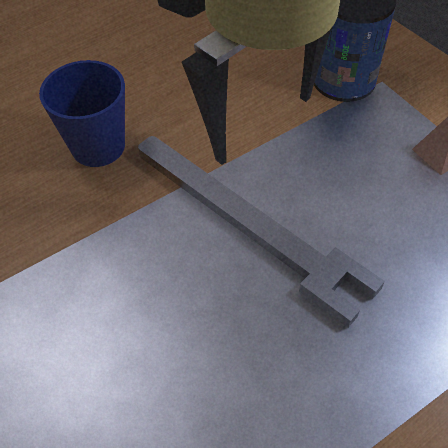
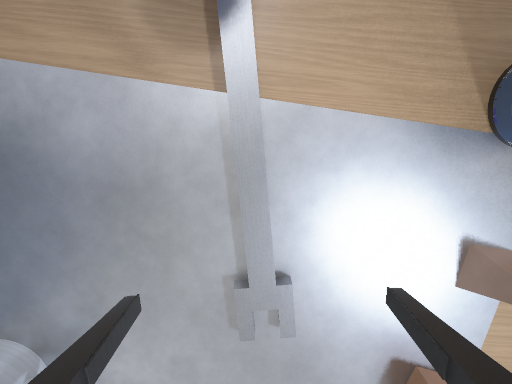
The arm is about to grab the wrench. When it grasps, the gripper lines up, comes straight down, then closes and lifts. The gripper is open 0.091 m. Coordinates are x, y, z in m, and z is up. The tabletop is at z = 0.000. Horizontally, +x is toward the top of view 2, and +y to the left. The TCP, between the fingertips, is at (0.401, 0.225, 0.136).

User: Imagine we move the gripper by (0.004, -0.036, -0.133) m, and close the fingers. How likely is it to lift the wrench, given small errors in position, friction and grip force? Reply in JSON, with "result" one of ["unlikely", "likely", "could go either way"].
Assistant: {"result": "unlikely"}

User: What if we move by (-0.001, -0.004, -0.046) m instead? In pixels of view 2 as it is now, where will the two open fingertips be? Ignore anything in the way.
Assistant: (184, 249) and (352, 244)
